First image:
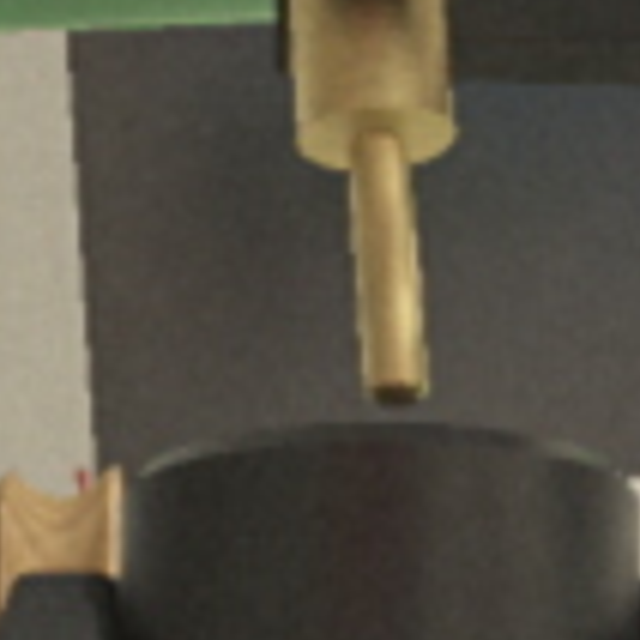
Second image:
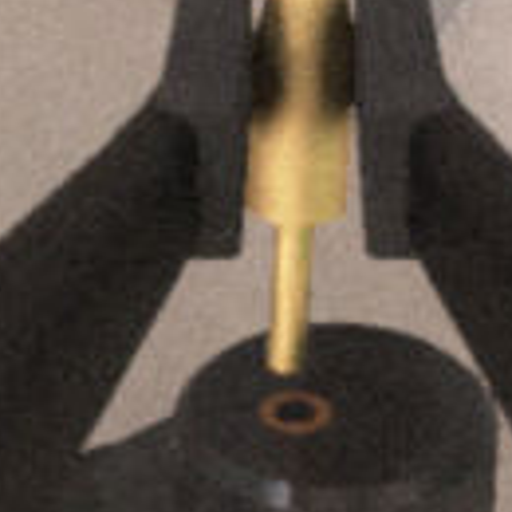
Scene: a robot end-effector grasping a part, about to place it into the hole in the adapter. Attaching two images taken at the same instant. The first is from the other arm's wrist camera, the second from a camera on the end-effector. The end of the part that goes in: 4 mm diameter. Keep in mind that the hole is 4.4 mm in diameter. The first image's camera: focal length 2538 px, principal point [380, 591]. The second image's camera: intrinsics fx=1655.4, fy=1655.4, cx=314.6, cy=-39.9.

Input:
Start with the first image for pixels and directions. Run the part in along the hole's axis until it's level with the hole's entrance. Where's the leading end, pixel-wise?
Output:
[397, 463]
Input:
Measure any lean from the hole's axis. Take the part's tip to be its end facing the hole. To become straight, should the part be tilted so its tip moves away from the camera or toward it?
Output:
It should be tilted so its tip moves away from the camera.
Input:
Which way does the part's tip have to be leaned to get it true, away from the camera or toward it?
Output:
Away
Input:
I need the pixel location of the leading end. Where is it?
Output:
[397, 400]
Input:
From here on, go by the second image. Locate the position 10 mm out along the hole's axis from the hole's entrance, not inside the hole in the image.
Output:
[296, 326]
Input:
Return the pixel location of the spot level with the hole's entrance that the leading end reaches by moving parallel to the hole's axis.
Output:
[286, 402]
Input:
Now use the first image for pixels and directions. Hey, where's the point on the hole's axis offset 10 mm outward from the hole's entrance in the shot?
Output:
[422, 316]
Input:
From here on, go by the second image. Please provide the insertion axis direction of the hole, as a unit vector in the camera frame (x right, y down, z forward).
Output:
[-0.01, 0.95, 0.31]
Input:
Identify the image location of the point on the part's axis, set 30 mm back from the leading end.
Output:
[302, 91]
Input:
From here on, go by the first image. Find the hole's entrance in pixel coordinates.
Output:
[423, 467]
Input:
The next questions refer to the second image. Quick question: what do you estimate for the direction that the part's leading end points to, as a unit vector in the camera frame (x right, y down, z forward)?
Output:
[-0.06, 0.97, 0.24]
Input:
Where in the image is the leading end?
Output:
[286, 368]
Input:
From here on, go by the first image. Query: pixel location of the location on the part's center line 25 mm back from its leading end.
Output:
[369, 40]
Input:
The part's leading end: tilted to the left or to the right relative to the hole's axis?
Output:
right
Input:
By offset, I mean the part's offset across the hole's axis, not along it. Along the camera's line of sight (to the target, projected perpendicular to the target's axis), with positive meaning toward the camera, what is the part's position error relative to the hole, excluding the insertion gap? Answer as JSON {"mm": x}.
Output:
{"mm": 1.0}
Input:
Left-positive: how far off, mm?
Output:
1.7 mm
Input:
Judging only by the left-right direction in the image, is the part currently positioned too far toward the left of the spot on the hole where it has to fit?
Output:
Yes
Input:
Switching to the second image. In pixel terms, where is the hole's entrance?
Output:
[295, 412]
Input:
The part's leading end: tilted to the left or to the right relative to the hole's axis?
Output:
left
